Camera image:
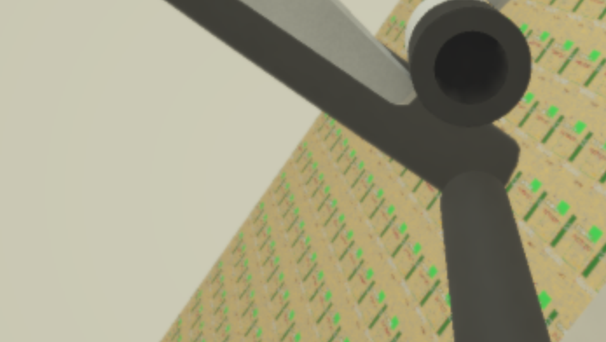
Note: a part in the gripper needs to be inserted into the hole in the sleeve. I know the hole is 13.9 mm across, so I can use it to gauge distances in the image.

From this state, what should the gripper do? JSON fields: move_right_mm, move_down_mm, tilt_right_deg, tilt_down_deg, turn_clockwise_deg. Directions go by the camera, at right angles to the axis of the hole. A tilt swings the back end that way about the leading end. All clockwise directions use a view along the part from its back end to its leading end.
{"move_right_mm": 0.1, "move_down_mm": -21.7, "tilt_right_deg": 1, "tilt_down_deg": -5, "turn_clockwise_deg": 0}
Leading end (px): (474, 203)
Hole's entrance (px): (471, 68)
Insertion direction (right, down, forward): [0.05, -0.27, 0.96]
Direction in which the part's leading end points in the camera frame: [0.07, -0.35, 0.93]
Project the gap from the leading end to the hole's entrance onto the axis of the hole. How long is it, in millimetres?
Unclear when looking along the axis: about 7 to 26 mm. A look from the side would settle it.
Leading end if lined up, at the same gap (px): (479, 82)
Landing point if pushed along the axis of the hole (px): (466, 179)
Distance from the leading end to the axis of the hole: 22 mm
